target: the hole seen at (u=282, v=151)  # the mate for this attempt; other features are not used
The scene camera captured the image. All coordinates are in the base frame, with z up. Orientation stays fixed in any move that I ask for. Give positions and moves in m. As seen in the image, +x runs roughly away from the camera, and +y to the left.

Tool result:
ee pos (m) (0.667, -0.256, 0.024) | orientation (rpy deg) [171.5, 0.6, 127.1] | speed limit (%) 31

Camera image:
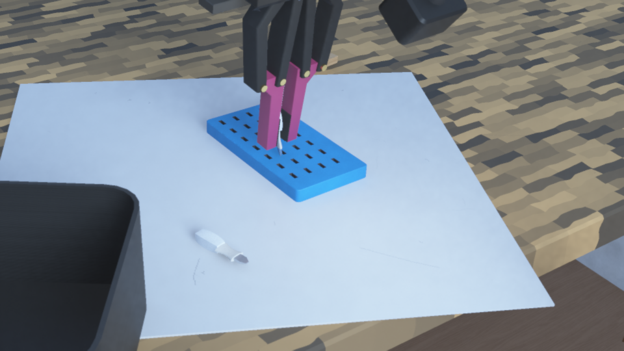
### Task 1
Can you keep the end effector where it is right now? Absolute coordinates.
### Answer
(0.667, -0.256, 0.024)
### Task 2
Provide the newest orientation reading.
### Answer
[171.5, 0.6, 127.1]
